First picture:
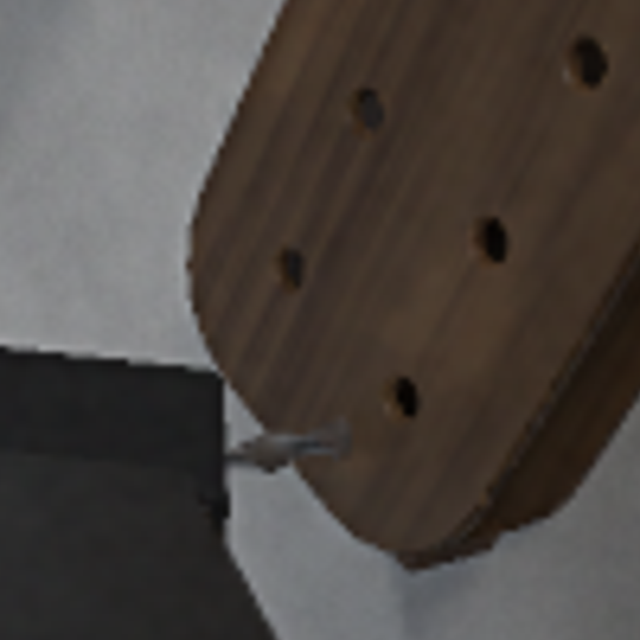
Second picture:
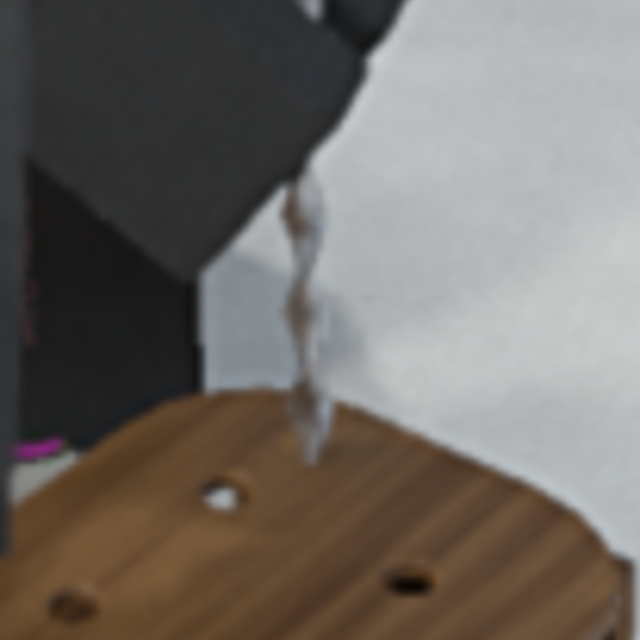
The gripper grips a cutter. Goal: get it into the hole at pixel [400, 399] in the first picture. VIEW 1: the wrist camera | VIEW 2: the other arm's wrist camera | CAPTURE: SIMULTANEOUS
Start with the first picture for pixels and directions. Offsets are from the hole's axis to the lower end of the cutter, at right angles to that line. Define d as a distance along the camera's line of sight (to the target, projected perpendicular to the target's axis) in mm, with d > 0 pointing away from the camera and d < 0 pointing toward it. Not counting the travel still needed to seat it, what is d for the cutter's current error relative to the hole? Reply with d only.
7.3
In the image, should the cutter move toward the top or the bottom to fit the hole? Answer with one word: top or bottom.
top
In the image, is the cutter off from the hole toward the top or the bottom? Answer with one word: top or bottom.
bottom
